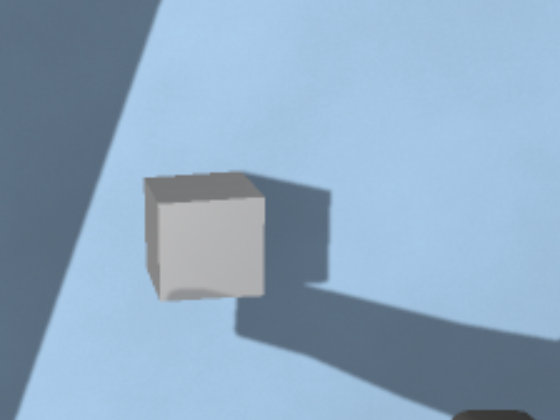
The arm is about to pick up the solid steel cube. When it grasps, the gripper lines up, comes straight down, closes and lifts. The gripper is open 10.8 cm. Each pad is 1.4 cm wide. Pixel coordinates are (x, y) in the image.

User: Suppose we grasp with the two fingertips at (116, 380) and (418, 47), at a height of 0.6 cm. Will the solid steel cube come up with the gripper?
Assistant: No.
